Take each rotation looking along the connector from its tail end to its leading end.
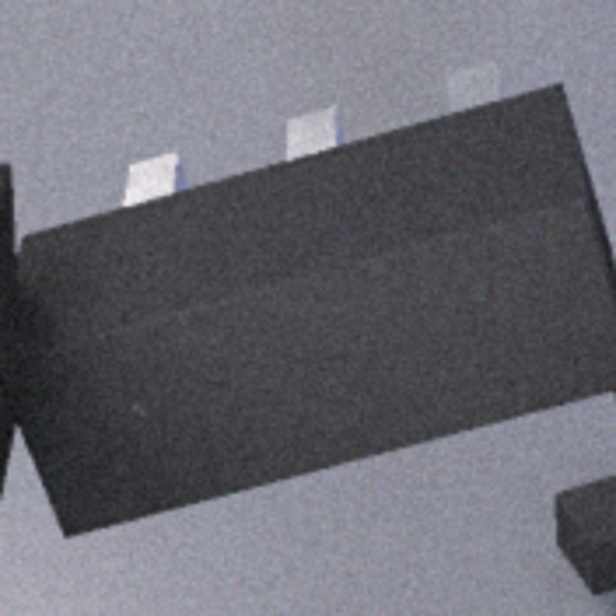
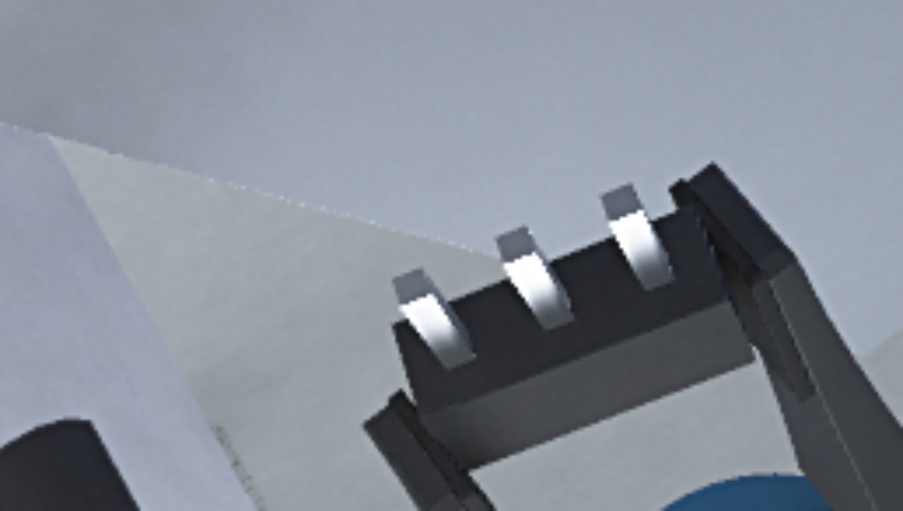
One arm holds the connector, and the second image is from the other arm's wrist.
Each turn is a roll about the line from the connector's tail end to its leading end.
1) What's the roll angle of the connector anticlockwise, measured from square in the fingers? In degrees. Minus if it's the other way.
17
